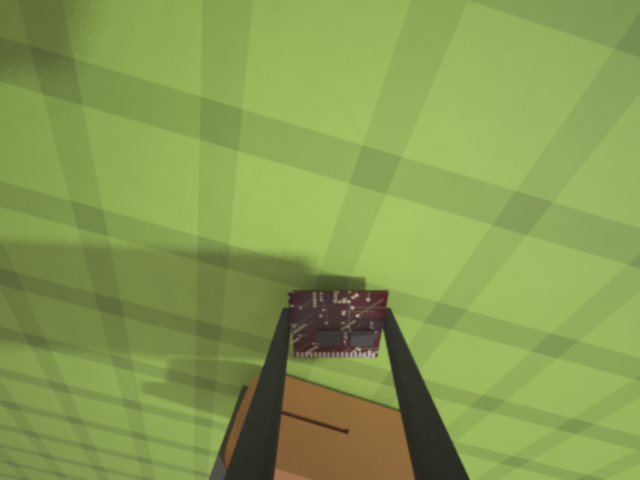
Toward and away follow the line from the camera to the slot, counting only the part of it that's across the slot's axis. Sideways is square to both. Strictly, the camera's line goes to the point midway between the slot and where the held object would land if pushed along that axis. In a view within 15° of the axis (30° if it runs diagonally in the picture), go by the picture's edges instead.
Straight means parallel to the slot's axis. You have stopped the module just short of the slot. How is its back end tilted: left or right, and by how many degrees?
Left, 17.1°

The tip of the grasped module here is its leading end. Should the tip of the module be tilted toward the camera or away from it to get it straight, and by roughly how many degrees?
Toward the camera, 12.3°

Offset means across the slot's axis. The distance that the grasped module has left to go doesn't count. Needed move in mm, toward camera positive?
10.1 mm

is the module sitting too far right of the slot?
no

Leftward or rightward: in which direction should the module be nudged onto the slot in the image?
Rightward

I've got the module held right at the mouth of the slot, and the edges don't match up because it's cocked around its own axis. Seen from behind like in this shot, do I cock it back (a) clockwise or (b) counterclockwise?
a

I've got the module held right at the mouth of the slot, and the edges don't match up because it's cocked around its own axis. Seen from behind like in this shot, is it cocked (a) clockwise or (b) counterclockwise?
b
